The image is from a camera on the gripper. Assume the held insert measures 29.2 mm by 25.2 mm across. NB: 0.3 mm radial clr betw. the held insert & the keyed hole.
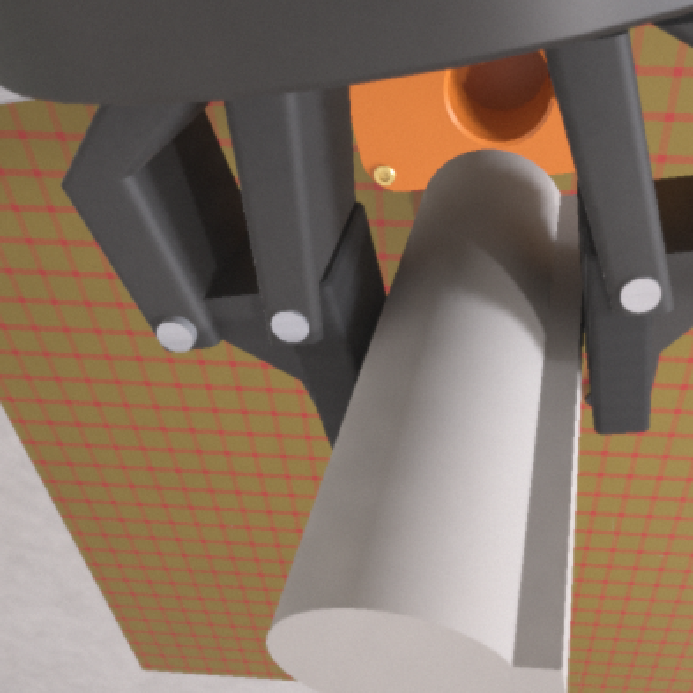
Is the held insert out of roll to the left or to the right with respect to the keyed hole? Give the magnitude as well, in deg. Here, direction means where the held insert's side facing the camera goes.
0 deg
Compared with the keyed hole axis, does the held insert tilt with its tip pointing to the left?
no
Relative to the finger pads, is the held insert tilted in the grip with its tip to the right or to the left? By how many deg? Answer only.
right, 6 deg
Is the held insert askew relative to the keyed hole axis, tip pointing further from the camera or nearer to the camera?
nearer
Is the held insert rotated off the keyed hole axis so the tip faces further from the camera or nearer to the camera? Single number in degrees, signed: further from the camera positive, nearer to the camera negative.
-7
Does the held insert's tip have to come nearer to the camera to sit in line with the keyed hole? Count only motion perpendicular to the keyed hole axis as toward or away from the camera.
yes
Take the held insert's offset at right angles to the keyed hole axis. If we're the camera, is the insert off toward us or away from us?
away from us
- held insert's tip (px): x=492, y=216
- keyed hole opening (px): x=499, y=91
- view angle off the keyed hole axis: 16 deg
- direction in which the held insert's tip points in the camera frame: [0.15, -0.72, 0.68]
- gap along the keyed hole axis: 65.7 mm
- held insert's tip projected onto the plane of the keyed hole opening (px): x=502, y=99
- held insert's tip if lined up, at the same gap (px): x=488, y=206
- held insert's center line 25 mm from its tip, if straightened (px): x=486, y=290
